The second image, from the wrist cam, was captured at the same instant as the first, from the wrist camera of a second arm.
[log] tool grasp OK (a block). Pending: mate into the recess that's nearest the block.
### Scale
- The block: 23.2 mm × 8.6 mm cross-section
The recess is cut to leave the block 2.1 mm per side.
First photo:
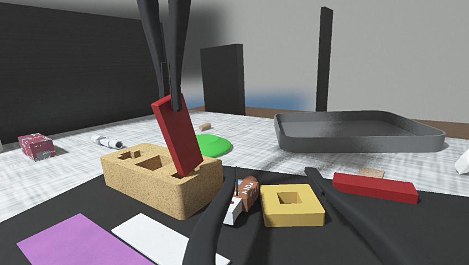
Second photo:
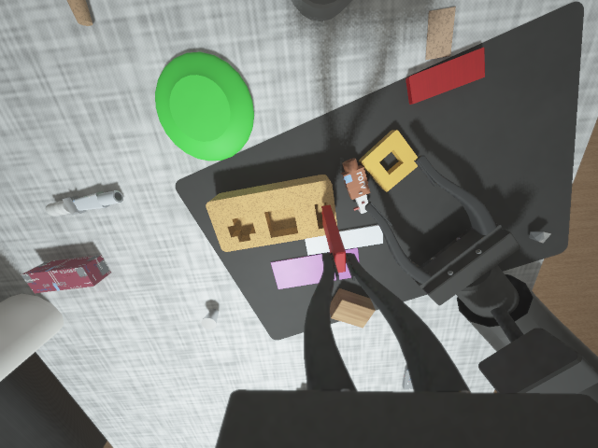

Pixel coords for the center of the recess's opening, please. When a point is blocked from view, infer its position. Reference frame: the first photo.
[187, 171]

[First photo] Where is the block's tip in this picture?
[191, 168]

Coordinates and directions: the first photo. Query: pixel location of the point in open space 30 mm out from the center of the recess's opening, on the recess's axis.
[183, 138]

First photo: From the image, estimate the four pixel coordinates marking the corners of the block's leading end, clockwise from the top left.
[179, 174], [197, 160], [202, 161], [185, 176]

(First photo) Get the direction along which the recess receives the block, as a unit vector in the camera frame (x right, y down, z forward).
[0.05, 0.96, 0.28]

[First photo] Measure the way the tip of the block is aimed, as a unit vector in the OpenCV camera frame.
[0.20, 0.85, 0.49]

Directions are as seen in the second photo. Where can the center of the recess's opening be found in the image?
[322, 215]

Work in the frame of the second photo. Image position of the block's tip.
[326, 214]

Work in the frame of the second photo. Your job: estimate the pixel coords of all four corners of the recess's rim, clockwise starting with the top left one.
[314, 204], [327, 202], [330, 227], [318, 229]

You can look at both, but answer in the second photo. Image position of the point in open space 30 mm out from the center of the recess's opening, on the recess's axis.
[326, 227]

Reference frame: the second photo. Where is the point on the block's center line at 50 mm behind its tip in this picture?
[336, 250]

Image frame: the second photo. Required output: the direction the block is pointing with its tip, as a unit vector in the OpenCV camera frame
[-0.07, -0.62, 0.78]

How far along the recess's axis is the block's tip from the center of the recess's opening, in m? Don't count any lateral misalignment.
0.0031 m

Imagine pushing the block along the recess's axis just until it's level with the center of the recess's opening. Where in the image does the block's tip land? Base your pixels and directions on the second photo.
[326, 213]

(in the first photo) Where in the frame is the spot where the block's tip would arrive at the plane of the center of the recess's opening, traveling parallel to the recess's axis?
[191, 171]

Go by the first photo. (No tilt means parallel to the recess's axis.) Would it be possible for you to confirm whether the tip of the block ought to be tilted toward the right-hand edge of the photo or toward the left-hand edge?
It ought to be tilted toward the left-hand edge.

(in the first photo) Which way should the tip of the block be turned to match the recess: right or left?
Left

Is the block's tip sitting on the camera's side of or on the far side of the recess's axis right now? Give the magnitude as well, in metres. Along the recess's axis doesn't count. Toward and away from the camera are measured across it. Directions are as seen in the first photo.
camera's side, 0.0014 m

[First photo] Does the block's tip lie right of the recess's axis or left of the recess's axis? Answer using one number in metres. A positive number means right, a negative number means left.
0.0040

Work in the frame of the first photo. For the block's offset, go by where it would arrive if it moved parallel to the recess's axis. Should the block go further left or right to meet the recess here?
left

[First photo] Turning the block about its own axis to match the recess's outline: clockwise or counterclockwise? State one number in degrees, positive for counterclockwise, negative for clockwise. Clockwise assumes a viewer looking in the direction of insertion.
3

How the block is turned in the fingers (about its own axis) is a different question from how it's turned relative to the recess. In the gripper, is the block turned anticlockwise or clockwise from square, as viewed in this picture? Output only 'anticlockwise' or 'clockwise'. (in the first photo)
anticlockwise

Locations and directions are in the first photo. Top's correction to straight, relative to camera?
11° away from the camera.

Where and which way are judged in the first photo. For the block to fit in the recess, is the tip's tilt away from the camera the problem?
Yes
